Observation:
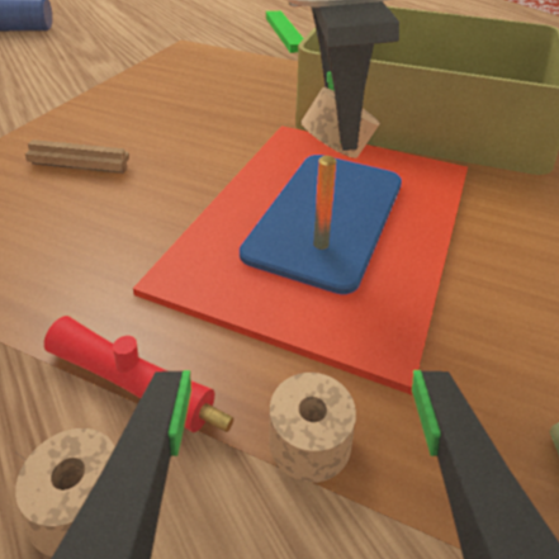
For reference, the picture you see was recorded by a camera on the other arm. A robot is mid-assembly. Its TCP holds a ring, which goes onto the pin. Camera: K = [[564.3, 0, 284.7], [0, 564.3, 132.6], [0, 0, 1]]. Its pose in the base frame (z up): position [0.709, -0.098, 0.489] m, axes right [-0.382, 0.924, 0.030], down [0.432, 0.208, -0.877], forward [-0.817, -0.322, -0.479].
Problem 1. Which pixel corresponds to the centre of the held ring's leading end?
(329, 139)
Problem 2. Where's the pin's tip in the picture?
(327, 158)
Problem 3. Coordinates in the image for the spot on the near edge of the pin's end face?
(327, 162)
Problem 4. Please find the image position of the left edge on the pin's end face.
(321, 158)
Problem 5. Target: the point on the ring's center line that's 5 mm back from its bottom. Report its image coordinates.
(336, 127)
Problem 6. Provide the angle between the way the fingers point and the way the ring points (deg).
37°
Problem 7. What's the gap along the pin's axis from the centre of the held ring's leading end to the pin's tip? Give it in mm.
8.6 mm
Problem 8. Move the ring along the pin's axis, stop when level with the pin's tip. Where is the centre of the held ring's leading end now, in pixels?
(327, 159)
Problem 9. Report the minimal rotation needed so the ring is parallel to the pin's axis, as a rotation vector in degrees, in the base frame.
[23, 22, 0]
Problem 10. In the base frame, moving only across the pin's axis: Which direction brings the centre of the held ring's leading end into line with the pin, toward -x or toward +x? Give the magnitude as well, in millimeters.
-x, 0.2 mm
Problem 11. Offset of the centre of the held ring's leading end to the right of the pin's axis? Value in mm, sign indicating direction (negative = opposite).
0.0
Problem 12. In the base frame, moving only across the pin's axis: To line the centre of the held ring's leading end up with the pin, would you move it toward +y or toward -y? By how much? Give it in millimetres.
-y, 0.1 mm
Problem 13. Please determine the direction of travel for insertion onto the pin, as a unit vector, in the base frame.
[0.00, 0.00, -1.00]
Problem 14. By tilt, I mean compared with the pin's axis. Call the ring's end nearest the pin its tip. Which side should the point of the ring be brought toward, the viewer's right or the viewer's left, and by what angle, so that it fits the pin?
The viewer's right, 28°
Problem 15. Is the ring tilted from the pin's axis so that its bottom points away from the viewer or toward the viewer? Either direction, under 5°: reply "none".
toward
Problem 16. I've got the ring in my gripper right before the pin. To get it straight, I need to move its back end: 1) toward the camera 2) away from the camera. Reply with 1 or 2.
1
